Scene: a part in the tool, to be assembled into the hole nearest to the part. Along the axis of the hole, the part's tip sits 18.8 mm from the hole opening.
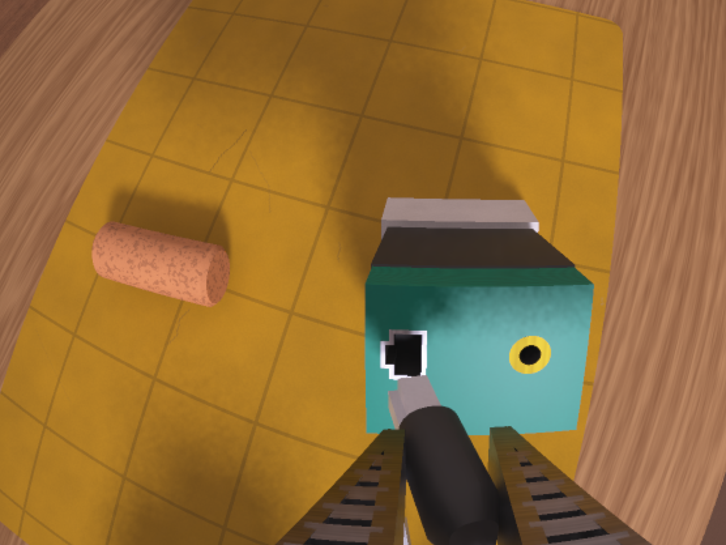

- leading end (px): (412, 396)
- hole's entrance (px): (407, 355)
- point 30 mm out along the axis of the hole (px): (402, 414)
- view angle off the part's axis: 38.3°
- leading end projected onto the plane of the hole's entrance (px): (413, 361)

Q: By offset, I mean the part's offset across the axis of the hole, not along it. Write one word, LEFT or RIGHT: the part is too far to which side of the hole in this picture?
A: RIGHT

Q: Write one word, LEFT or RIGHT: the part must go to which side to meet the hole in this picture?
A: LEFT

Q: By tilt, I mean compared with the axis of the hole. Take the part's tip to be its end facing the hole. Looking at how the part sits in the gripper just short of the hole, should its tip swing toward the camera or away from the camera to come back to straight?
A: Its tip should swing 6.0° away from the camera.

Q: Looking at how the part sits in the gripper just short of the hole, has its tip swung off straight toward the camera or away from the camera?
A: Its tip has swung 6.0° toward the camera.

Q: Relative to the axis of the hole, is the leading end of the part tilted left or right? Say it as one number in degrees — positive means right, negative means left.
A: -14.6

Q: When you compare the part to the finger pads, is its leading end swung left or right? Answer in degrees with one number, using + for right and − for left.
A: -14.1

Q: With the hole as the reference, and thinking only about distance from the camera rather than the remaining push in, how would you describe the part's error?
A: Further from the camera than the target

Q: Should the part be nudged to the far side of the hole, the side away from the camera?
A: No
